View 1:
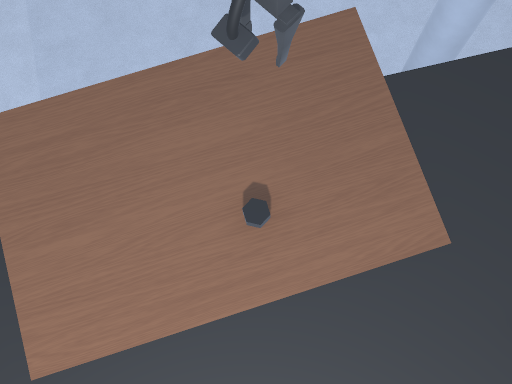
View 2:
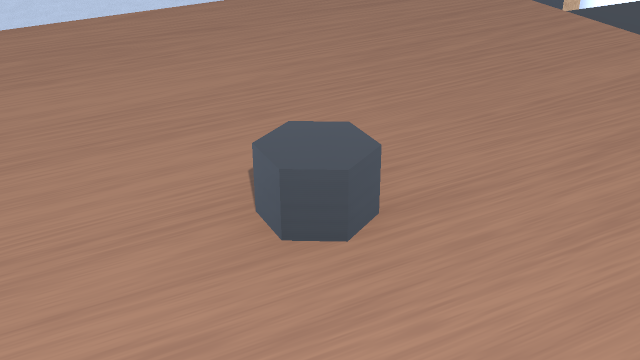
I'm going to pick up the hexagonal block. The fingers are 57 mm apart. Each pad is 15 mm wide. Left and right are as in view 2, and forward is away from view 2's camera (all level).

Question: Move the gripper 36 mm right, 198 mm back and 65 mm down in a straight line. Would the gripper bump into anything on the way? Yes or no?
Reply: Yes
